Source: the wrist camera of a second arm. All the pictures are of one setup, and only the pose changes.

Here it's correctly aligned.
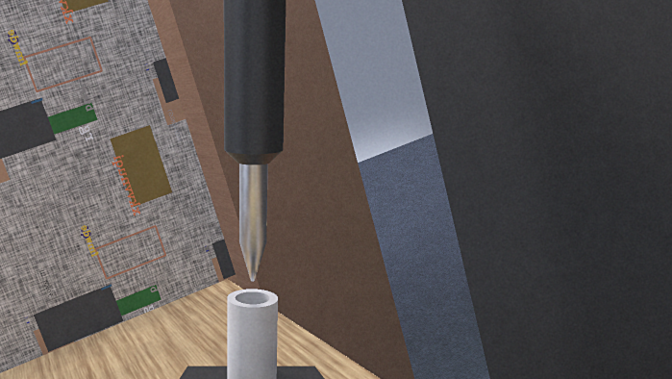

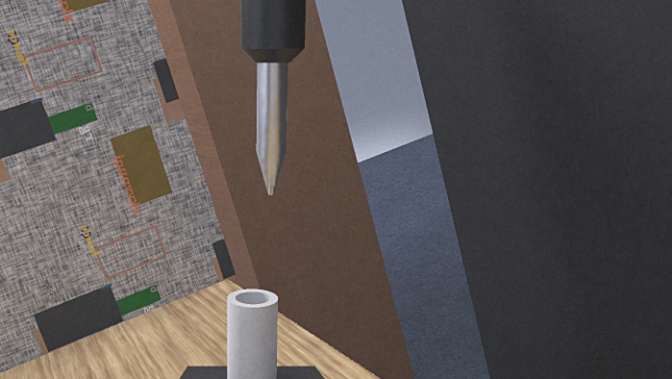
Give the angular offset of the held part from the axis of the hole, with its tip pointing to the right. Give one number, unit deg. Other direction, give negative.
0
